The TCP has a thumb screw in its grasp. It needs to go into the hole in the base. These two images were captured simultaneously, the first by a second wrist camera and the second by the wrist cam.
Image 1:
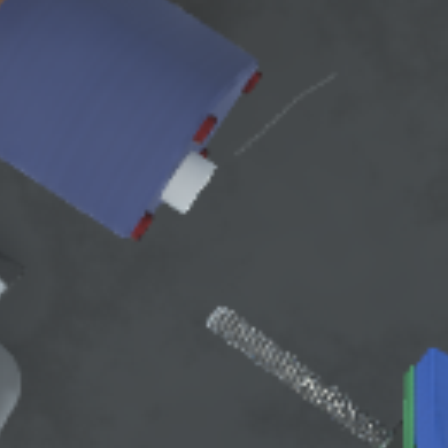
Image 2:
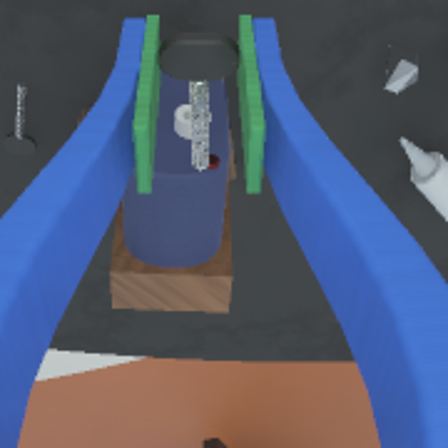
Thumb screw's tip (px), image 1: (214, 315)
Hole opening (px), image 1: (200, 189)
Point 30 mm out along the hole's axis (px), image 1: (346, 287)
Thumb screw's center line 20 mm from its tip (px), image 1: (330, 401)
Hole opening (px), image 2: (192, 114)
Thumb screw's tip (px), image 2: (200, 163)
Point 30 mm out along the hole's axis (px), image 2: (197, 18)
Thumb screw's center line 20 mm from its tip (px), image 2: (199, 107)
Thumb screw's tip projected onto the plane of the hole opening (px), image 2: (198, 201)
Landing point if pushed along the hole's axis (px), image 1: (142, 267)
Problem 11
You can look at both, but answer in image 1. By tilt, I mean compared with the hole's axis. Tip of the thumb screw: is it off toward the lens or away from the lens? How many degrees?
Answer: Away from the lens, 14°
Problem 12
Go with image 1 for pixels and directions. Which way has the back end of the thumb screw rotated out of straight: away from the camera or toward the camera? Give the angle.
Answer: Toward the camera, 14°
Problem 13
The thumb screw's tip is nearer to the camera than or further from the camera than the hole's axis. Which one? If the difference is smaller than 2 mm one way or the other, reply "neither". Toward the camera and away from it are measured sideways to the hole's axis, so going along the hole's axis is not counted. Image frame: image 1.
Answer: Nearer
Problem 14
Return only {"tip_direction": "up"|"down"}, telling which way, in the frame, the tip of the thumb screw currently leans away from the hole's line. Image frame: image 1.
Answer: {"tip_direction": "up"}
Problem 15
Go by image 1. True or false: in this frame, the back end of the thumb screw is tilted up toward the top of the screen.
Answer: False
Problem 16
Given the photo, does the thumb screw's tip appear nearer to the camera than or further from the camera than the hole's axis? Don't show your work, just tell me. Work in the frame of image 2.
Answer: Nearer
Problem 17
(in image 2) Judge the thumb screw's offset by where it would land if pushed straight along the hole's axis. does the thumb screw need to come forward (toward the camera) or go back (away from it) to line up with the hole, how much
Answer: back, 34 mm
